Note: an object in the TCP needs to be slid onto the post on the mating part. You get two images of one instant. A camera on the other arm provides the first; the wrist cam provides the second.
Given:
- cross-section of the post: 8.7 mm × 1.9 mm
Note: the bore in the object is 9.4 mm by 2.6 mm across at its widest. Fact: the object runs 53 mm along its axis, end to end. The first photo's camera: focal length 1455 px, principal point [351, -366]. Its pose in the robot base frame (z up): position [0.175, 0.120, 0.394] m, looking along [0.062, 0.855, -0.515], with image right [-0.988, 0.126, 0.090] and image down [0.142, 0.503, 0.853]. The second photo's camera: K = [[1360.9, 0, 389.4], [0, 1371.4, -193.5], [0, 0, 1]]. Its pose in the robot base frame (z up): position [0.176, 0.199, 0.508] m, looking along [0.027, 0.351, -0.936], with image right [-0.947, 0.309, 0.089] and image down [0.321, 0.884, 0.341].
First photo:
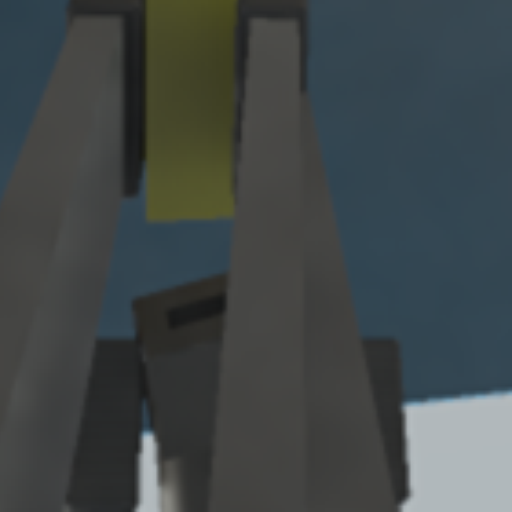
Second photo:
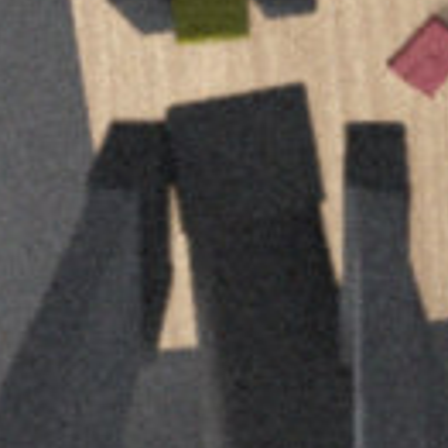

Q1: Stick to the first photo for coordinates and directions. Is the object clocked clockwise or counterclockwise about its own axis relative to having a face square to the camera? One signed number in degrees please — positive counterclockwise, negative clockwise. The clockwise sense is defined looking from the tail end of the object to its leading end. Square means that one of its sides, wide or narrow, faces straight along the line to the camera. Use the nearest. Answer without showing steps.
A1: -8

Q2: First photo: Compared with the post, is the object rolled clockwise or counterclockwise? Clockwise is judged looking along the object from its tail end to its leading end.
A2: Clockwise

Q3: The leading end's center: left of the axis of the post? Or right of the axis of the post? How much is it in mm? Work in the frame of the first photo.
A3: Right, 2.5 mm

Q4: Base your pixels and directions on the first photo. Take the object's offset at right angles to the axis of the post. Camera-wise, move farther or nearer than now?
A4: Farther

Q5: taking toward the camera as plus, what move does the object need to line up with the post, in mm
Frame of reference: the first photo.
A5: -3.1 mm

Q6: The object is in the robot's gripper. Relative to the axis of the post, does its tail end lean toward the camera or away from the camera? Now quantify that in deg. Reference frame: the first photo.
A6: Away, 9°

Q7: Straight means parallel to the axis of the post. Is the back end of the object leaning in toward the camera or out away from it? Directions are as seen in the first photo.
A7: away

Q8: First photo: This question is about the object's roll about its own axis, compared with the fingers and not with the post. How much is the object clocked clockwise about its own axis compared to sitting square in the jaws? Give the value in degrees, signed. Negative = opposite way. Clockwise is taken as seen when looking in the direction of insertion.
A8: 9

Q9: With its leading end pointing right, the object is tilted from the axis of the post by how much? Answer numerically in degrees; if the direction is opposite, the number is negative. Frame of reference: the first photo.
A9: -6

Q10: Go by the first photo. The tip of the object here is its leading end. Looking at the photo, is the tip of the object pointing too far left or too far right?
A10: It's pointing too far left.

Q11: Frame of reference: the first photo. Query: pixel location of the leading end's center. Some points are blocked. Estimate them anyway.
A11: [214, 306]

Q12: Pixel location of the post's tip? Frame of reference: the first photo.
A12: [189, 214]

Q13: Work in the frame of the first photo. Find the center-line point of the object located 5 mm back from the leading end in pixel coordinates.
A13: [218, 345]

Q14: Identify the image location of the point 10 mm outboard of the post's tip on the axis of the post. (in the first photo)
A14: [188, 304]

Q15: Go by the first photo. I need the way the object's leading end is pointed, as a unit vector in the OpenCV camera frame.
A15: [-0.06, -0.94, -0.34]

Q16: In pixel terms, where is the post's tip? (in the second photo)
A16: [213, 40]

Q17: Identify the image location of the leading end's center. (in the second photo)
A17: [233, 98]

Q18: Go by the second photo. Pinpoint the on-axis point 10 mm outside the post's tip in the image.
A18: [216, 125]

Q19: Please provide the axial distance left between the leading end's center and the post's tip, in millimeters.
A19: 8.1 mm

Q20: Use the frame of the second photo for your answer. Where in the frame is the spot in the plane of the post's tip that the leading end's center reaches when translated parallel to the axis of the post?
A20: [230, 28]

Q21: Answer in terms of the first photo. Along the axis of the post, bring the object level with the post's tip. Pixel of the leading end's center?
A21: [215, 231]

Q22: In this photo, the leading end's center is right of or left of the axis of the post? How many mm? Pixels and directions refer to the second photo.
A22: Right, 2.0 mm

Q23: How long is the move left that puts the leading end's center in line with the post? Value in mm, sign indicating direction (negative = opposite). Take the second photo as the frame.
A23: 2.0
